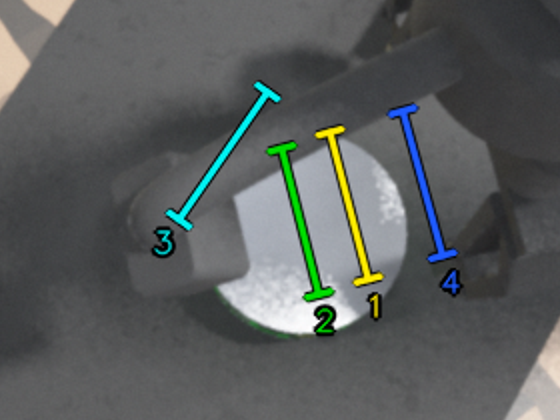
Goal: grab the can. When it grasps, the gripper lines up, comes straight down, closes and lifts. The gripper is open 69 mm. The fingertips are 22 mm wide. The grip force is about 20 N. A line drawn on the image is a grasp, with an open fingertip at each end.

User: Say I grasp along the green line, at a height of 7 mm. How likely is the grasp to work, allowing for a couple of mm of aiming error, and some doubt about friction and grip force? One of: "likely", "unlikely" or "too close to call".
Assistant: unlikely
